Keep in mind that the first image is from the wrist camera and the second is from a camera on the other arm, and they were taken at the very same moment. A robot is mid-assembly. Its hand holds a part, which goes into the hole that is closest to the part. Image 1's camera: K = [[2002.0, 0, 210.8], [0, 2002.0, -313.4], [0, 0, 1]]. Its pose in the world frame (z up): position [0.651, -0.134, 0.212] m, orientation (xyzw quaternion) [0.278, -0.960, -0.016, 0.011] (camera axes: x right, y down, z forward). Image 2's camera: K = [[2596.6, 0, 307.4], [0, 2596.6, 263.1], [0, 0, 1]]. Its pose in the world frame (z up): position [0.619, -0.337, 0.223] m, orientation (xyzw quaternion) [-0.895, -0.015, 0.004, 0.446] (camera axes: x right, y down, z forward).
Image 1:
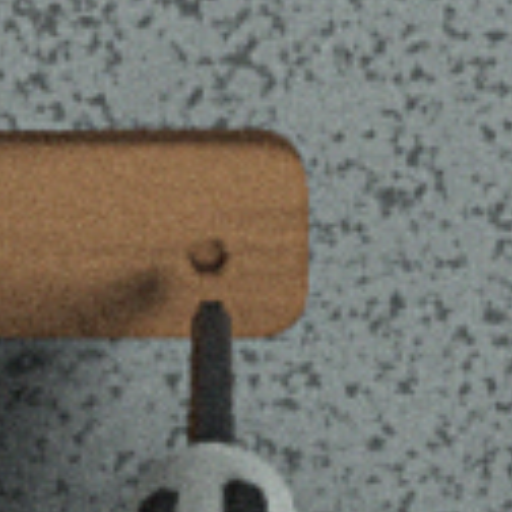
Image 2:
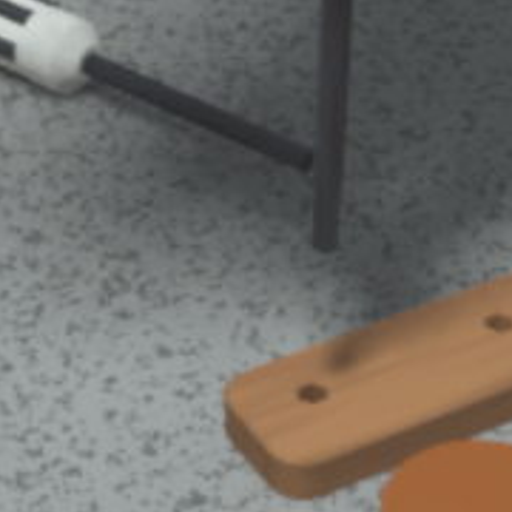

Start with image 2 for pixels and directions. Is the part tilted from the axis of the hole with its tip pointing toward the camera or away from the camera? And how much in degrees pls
Away, 1°
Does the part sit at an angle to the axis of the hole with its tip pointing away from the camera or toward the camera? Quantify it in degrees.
Away, 1°
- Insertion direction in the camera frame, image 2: [-0.01, 0.80, 0.60]
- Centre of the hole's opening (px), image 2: (312,391)
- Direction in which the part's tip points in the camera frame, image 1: [0.00, 0.00, 1.00]
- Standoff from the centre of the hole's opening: 25.2 mm
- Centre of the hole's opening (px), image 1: (207,258)
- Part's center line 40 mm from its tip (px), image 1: (211,495)
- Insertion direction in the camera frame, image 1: [-0.01, -0.04, 1.00]
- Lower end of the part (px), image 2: (324,246)
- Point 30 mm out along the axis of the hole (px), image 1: (211,367)
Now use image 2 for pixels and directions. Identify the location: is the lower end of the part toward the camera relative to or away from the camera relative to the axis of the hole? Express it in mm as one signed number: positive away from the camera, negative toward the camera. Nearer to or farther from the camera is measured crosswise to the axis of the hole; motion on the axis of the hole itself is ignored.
-2.4
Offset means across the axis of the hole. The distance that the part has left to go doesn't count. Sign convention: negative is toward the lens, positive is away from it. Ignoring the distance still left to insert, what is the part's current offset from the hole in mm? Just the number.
-2.4
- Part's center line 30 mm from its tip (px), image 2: (334,43)
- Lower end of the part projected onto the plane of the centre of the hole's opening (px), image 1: (208,232)
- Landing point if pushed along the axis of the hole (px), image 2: (322,403)
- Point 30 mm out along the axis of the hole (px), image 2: (314,203)
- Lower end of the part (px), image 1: (211,318)
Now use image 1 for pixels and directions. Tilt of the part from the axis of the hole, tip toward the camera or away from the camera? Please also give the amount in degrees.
Away, 2°
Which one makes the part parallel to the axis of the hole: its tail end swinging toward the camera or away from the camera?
Away
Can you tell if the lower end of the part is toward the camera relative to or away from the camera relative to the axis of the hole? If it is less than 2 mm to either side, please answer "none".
Toward
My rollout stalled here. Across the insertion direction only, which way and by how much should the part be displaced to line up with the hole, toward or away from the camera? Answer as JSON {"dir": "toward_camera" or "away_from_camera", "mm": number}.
{"dir": "away_from_camera", "mm": 2.7}
